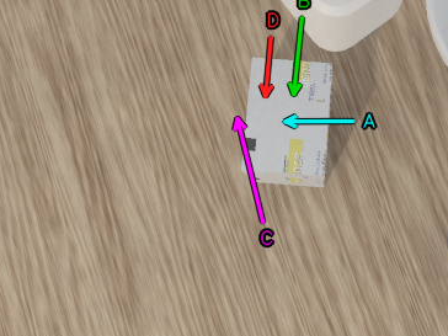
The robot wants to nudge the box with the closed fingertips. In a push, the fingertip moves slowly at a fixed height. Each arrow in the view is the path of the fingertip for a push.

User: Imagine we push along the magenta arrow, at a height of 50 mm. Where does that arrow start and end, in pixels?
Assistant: From (262, 221) to (237, 118)

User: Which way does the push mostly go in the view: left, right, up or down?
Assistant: up

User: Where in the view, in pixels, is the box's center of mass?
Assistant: (290, 126)

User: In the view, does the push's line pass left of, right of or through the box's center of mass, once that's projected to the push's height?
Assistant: Left of it

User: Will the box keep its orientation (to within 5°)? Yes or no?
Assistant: No
